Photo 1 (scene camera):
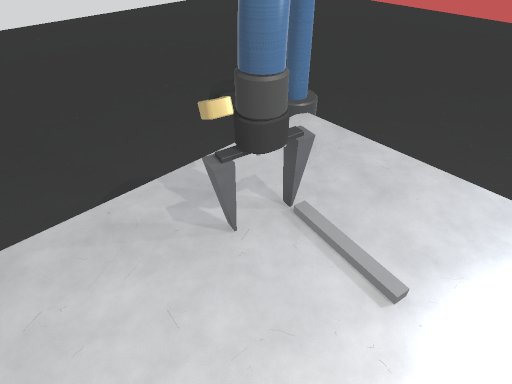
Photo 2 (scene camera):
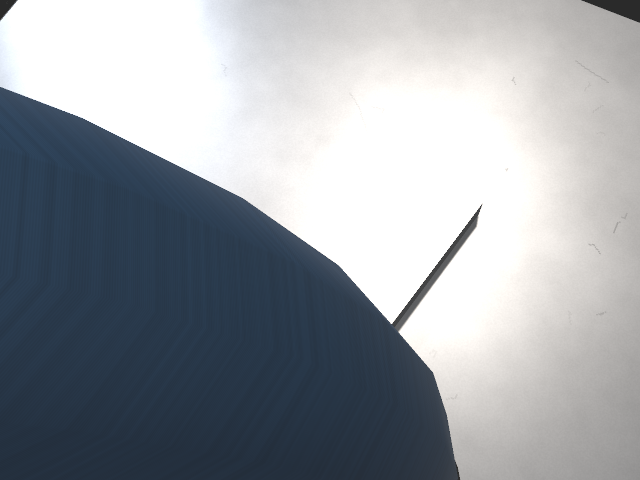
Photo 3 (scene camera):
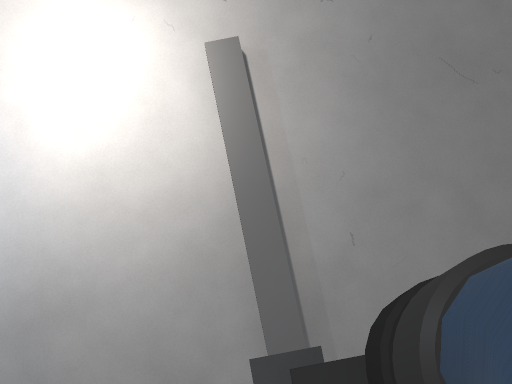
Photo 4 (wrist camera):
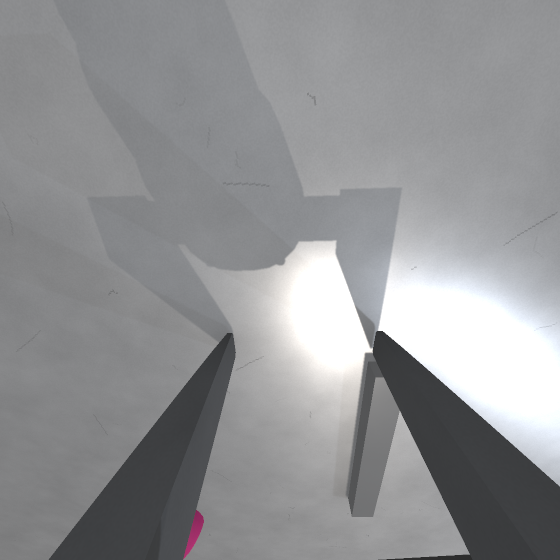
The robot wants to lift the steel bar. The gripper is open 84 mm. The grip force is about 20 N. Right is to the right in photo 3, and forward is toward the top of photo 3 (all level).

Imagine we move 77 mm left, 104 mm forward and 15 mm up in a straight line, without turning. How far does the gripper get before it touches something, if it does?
About 9 mm
